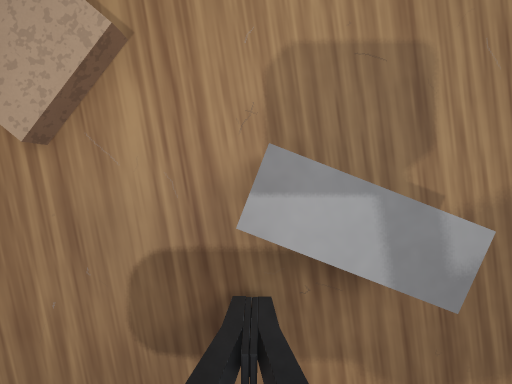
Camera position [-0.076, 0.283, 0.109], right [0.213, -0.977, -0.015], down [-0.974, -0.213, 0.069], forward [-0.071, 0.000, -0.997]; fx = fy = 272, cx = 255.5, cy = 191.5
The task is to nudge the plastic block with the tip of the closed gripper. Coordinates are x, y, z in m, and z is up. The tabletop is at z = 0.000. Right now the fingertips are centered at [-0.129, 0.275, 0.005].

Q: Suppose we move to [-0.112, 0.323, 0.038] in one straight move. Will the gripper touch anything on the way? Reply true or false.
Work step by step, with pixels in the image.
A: Path of the gripper's tip: [251, 311] to [87, 272]
Height above the table: 0.005 m to 0.038 m
Nothing is in the way.
Answer: false

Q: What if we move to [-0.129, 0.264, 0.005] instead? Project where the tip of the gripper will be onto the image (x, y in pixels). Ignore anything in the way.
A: [277, 316]

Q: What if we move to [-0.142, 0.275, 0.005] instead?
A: [245, 341]

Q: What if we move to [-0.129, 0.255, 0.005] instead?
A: [301, 321]
